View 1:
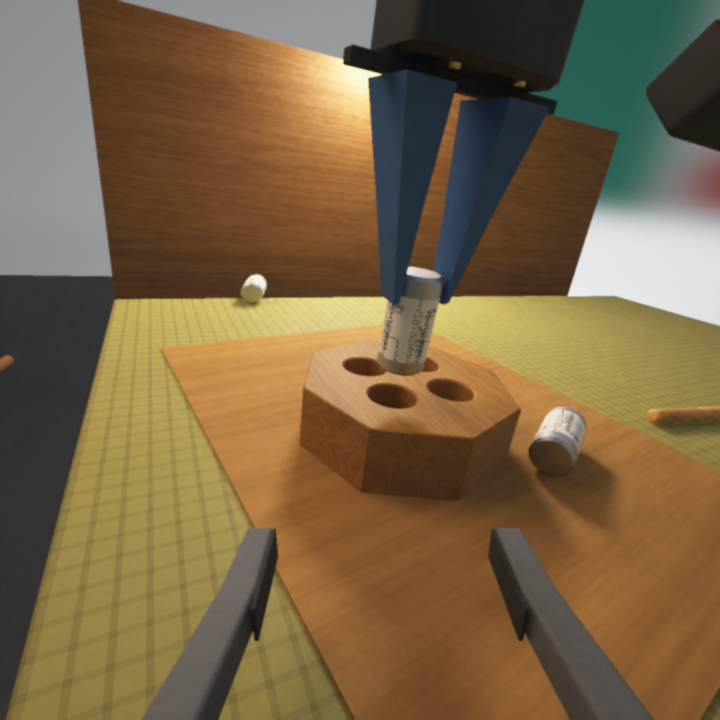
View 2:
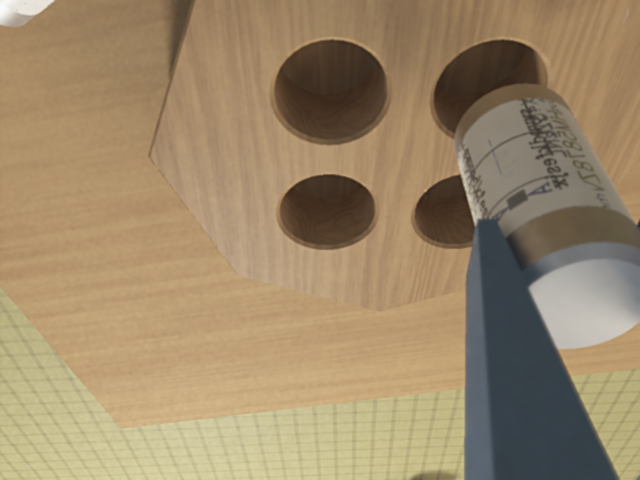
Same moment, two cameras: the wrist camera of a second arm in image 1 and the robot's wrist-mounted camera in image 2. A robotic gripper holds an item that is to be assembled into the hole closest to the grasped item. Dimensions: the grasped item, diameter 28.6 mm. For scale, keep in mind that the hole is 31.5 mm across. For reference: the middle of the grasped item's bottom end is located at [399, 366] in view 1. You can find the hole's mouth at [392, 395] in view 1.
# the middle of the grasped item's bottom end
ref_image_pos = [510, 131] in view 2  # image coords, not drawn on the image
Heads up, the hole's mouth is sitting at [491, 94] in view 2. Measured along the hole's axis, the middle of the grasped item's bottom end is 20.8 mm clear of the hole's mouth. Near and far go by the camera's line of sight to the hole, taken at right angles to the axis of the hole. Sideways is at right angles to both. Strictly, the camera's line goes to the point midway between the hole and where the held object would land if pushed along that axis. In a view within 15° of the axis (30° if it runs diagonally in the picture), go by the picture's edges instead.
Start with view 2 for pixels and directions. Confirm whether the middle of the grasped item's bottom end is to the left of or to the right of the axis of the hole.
right

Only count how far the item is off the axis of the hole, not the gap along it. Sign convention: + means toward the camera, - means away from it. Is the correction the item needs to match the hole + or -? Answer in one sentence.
The correction is -.

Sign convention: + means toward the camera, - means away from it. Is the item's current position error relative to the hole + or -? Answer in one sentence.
The error is +.

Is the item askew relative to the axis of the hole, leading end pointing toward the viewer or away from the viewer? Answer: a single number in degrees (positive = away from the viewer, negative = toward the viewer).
2
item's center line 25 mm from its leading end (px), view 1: [407, 328]
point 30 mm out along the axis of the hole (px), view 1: [399, 351]
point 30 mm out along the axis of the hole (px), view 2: [518, 161]
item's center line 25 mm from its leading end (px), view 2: [536, 193]
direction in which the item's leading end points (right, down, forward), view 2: [0.00, -0.68, 0.73]
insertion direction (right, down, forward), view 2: [-0.02, -0.71, 0.71]
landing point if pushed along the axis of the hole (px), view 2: [491, 87]
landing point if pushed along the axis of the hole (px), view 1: [394, 396]

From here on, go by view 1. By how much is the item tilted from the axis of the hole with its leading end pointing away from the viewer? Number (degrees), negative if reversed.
1

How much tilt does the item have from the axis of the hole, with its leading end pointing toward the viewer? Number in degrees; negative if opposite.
-1

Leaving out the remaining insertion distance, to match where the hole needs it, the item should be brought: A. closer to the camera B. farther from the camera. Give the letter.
B

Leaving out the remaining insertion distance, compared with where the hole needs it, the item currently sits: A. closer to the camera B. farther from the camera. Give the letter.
A

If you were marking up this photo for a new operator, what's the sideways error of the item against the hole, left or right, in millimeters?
Right, 1 mm

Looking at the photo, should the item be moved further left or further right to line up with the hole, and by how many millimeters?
Further left, 1 mm
